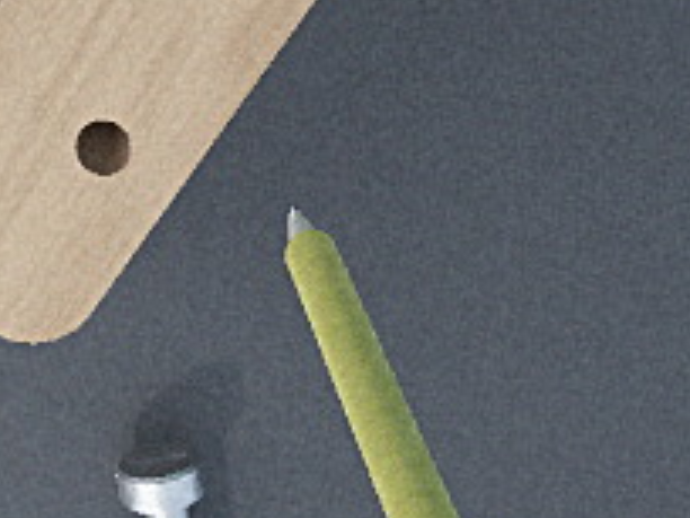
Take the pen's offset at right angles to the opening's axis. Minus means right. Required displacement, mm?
23 mm
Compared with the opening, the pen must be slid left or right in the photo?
Left
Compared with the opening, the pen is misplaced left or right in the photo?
Right
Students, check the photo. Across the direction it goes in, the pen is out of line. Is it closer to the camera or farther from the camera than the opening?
Farther
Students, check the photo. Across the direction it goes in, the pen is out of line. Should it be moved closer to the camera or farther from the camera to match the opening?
Closer
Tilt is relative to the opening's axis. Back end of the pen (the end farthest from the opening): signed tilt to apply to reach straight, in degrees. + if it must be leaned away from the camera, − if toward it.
-2°
